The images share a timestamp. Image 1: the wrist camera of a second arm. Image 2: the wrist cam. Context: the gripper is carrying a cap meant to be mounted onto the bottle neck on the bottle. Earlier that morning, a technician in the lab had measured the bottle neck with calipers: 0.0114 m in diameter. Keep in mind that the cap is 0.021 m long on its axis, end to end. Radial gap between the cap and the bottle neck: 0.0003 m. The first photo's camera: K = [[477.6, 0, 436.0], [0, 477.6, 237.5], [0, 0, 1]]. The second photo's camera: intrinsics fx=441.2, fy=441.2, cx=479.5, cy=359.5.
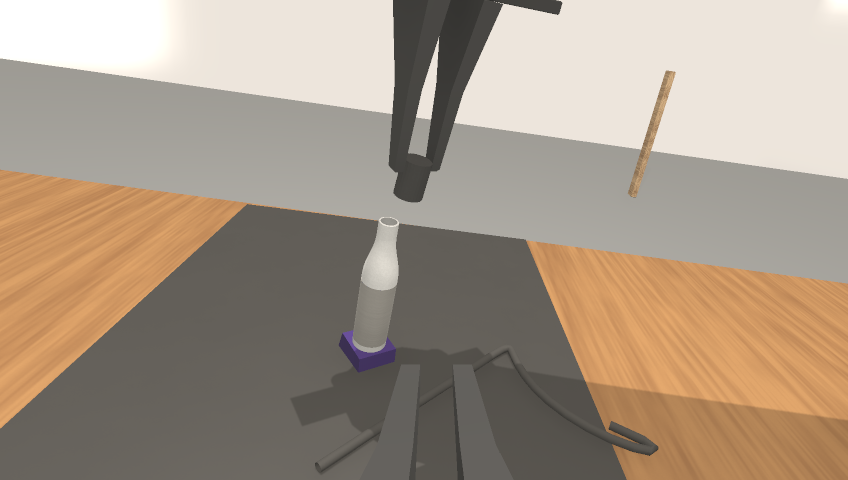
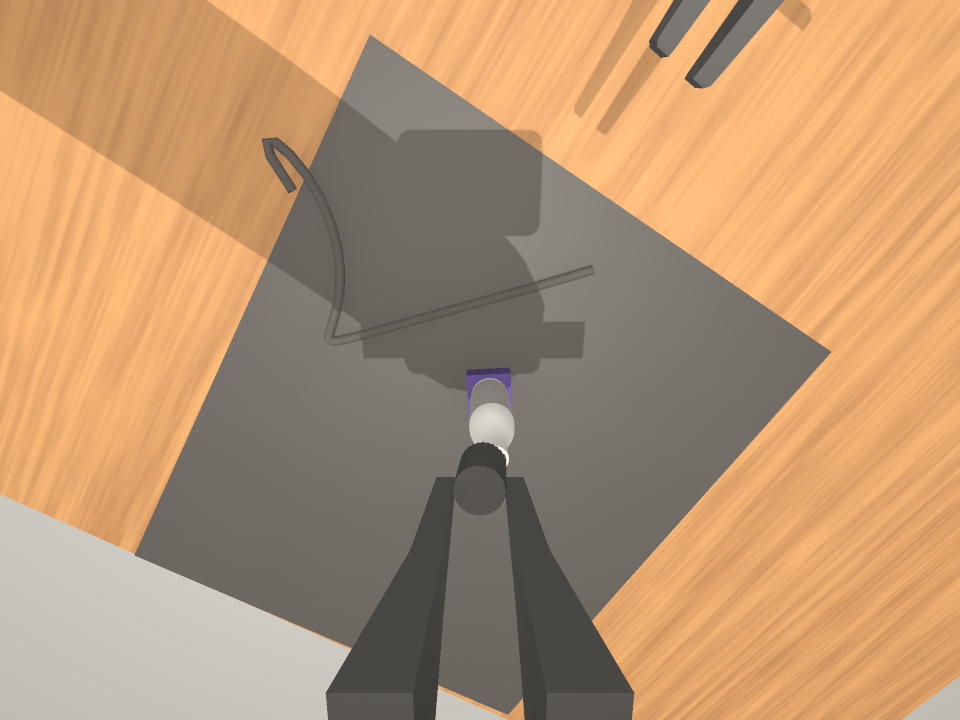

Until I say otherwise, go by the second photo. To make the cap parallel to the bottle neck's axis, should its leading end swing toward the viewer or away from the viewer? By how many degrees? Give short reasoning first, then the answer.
If it were straight, the cap would be seen about 25° from end-on
It's seen about 22° from end-on
Its back end leans 25 - 22 = 3° toward the viewer, so its leading end points away from the viewer
Answer: 3° toward

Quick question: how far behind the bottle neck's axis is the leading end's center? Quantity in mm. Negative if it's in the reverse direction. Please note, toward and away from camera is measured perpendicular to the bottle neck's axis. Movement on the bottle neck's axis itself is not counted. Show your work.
The second photo: leading end at (483, 464), bottle neck at (494, 459)
The first photo: leading end at (407, 195), bottle neck at (389, 221)
Let g be the gap along the axis, d the offset away from the second photo's camera, and s the offset to the right in the second photo
s ≈ -4.1 mm
In the second photo it looks 1.2 mm out along the axis: 0.42 g + 0.91 d + 0.03 s = 1.2
In the first photo it looks 15.3 mm out along the axis: 0.89 g + 0.39 d - 0.24 s = 15.3
Solving: g = 19.4 mm, d = -7.5 mm
Answer: -7.5

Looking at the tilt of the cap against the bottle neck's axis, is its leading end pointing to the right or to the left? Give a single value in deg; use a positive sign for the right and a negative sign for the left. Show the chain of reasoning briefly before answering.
Leading end at (483, 464)
20 mm back along its center line: (479, 490)
If it were straight, that would be at (483, 493)
The difference has a component of 4.3 px to the left
At about 3.34 px/mm, that's 4.3 / 3.34 = 1.3 mm
Its back end leans asin(1.3 / 20) = 4° that way, so its leading end points to the right
Answer: 4

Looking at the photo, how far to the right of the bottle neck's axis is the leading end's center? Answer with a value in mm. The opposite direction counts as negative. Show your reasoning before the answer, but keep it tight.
Leading end at (483, 464), bottle neck at (494, 459)
Gap along the axis ≈ 19.3 mm
Pushed straight on, it lands at (482, 442)
Its miss has a component of 10.6 px to the left
Scale that way ≈ 2.58 px/mm
Offset = 10.6 / 2.58 = 4.1 mm
Answer: -4.1
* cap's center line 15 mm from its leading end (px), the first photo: (415, 169)
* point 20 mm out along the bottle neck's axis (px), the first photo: (394, 188)
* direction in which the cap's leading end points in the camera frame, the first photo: [-0.28, 0.84, 0.47]
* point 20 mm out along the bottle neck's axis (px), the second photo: (496, 484)
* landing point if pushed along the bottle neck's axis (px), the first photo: (402, 227)

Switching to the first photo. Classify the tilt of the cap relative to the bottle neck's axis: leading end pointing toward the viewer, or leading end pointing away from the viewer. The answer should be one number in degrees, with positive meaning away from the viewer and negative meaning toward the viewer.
1

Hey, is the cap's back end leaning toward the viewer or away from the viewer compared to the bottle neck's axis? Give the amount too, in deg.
1° toward

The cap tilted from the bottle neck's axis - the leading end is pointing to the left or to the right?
left

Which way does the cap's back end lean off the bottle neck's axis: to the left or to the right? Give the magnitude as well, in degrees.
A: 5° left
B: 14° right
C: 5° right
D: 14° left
C

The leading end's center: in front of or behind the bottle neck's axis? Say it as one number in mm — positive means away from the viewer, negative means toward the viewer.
-4.0
